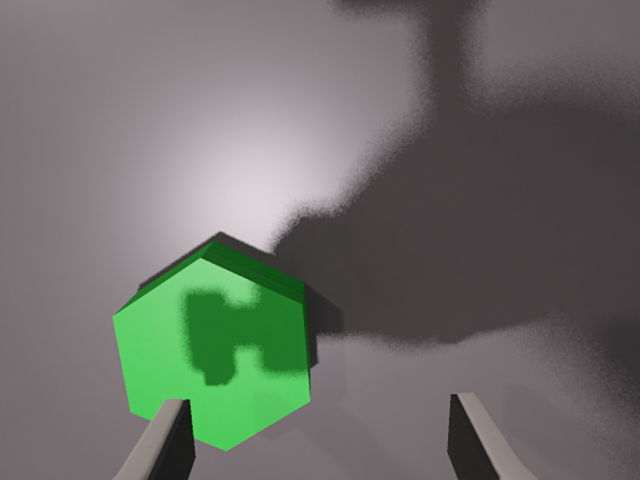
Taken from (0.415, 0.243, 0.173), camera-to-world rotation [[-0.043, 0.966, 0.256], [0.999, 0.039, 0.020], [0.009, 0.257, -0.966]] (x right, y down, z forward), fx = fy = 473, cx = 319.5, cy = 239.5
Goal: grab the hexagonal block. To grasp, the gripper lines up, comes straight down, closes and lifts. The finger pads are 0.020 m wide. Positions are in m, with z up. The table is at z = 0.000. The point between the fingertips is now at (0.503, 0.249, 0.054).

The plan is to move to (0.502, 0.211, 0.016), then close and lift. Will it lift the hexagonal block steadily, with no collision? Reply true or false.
true

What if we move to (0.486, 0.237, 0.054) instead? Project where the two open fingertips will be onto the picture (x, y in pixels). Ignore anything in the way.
(149, 374) and (413, 369)
